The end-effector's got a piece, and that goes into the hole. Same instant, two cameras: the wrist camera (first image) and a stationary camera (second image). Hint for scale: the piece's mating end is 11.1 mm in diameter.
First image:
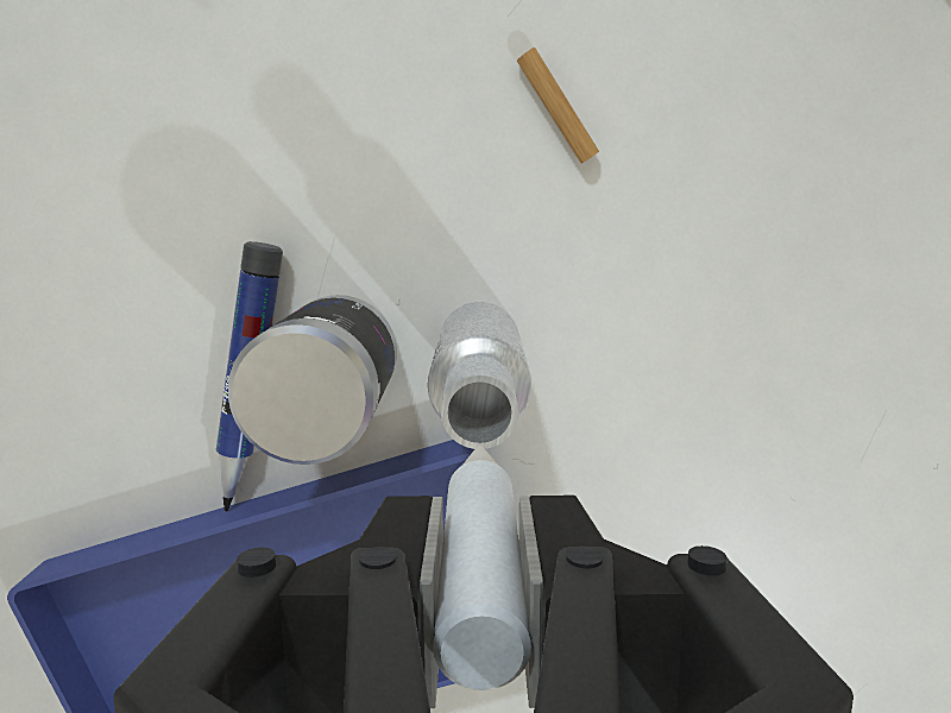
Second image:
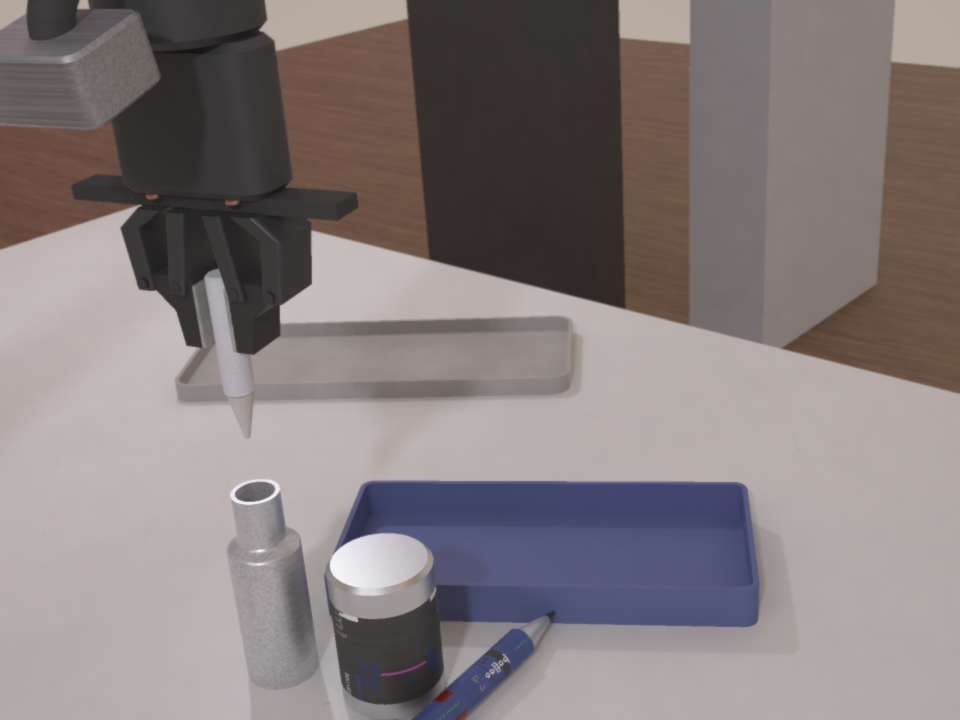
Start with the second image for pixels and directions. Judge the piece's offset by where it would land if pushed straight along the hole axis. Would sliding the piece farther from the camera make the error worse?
Yes

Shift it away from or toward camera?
Toward
